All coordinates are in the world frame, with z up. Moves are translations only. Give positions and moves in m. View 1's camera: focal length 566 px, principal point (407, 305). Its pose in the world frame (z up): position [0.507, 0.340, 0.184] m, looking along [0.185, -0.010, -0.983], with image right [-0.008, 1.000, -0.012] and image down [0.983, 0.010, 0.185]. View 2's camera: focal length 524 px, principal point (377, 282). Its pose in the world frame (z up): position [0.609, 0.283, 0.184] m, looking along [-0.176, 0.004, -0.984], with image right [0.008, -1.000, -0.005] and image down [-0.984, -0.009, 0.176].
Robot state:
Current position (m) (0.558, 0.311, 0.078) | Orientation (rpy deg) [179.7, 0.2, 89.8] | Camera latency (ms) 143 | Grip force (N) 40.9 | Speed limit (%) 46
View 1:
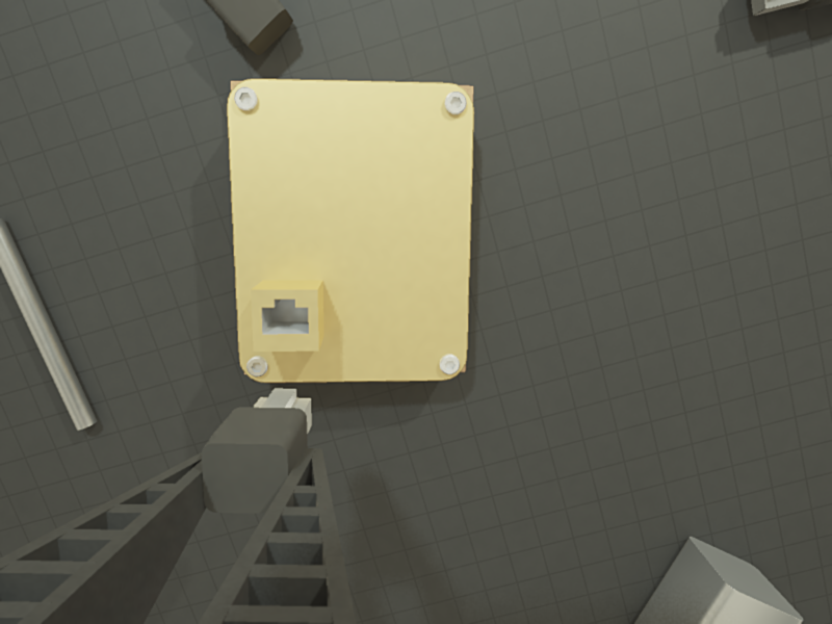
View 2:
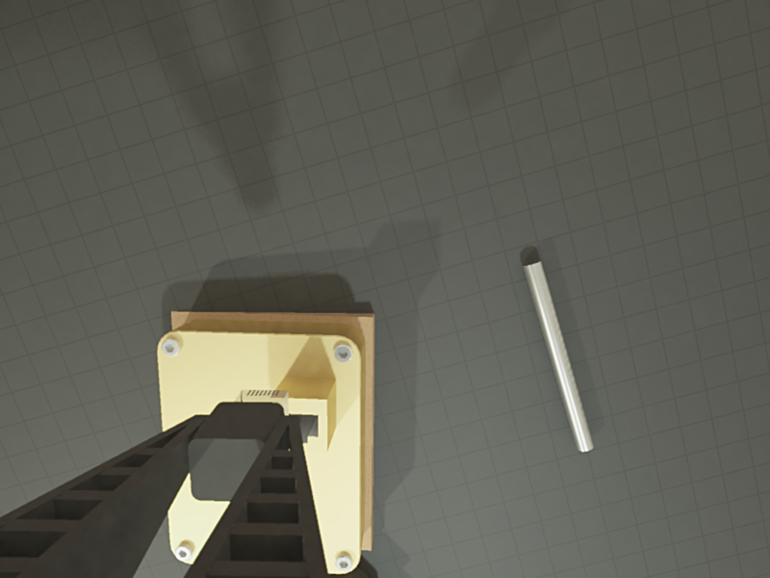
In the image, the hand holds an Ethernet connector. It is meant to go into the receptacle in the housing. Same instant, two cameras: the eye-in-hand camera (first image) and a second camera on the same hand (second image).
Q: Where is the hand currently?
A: (0.558, 0.311, 0.078)

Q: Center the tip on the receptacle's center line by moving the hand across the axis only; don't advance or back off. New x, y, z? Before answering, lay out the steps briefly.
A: Now at (0.558, 0.311, 0.078)
Move by (-0.017, -0.003, 0.000)
x: 0.558 - 0.017 = 0.541
y: 0.311 - 0.003 = 0.308
z: 0.078 + 0.000 = 0.078
So: (0.541, 0.308, 0.078)

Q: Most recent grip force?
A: 40.9 N
